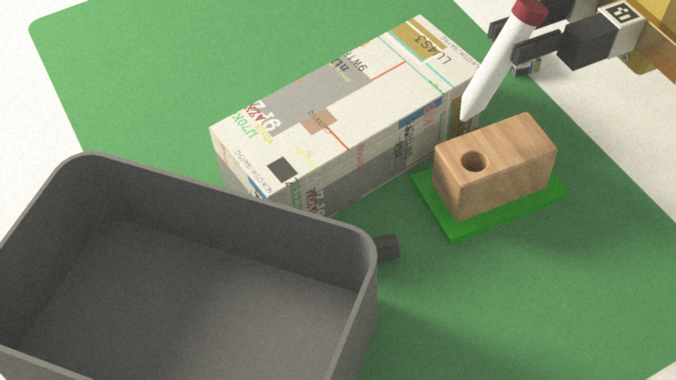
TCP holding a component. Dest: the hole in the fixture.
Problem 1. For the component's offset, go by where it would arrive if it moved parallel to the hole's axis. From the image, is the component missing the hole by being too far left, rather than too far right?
Yes
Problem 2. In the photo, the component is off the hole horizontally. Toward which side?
The left side
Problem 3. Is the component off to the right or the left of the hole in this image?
The left
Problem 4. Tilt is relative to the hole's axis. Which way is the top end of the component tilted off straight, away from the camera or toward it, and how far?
Away from the camera, 18.1 degrees
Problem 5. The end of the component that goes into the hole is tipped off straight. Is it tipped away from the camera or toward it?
toward
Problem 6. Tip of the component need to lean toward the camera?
No
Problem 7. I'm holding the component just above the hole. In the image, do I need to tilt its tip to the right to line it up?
Yes
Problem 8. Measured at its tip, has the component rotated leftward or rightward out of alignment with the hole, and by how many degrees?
Leftward, 20.5°
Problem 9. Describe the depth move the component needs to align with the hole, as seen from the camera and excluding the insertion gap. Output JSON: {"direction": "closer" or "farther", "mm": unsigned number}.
{"direction": "closer", "mm": 14.1}
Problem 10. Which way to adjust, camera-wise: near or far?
Near.
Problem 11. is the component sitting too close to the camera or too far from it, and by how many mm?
too far from the camera, 14.1 mm
